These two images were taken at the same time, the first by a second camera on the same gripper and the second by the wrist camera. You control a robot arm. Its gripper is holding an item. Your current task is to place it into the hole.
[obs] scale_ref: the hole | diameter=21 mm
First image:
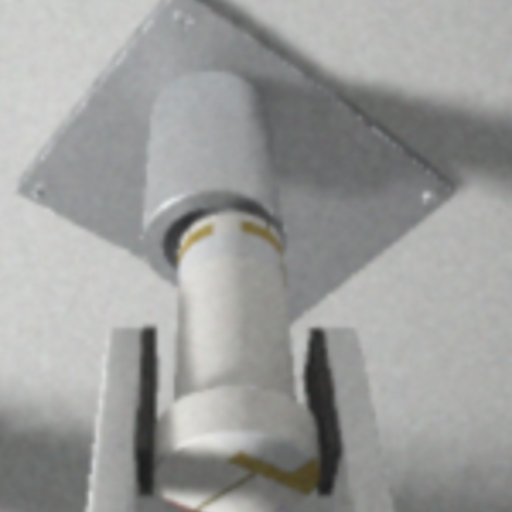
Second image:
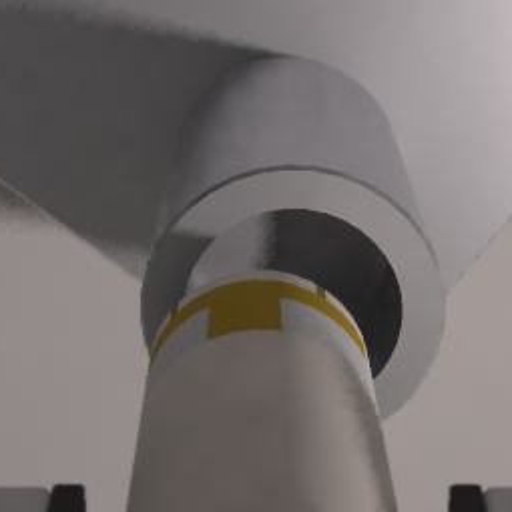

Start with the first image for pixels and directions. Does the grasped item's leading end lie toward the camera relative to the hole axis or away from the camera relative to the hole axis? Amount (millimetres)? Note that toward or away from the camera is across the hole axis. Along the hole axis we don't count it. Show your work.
The first image: tip at x=231, y=247, hole at x=213, y=246
The second image: tip at x=258, y=364, hole at x=292, y=313
Let g be the gap along the axis, d the offset away from the first image's camera, and s the offset to the right in the first image
s ≈ 3.4 mm
In the first image it looks 0.3 mm out along the axis: 0.68 g + 0.73 d - 0.01 s = 0.3
In the second image it looks 4.6 mm out along the axis: 0.41 g - 0.91 d + 0.01 s = 4.6
Solving: g = 4.0 mm, d = -3.2 mm
Answer: toward, 3.2 mm
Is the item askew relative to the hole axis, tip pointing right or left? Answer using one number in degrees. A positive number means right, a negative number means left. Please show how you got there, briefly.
Tip at x=231, y=247
50 mm back along its center line: x=236, y=463
If it were straight, that would be at x=240, y=466
The difference has a component of 4.6 px left
At about 6.42 px/mm, that's 4.6 / 6.42 = 0.7 mm
Its back end leans asin(0.7 / 50) = 1° that way, so its tip points right
Answer: 1
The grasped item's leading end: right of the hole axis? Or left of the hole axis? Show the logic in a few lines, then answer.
Tip at x=231, y=247, hole at x=213, y=246
Gap along the axis ≈ 4.0 mm
Pushed straight in, it lands at x=230, y=234
Its miss has a component of 17.0 px right
Scale that way ≈ 4.93 px/mm
Offset = 17.0 / 4.93 = 3.4 mm
Answer: right
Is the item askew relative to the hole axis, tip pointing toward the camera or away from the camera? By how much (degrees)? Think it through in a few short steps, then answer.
If it were straight, the item would be seen about 43° from end-on
It's seen about 42° from end-on
Its back end leans 43 - 42 = 1° toward the camera, so its tip points away from the camera
Answer: away, 1°
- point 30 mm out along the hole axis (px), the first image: x=216, y=361
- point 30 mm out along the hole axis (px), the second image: x=301, y=485
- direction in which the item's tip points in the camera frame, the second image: [-0.02, -0.22, 0.98]
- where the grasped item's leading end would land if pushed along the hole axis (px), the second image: x=259, y=345
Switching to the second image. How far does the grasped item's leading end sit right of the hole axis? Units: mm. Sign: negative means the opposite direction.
-3.3
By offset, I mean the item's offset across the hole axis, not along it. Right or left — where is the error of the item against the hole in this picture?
Left
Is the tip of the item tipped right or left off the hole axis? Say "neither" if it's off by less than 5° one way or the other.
neither
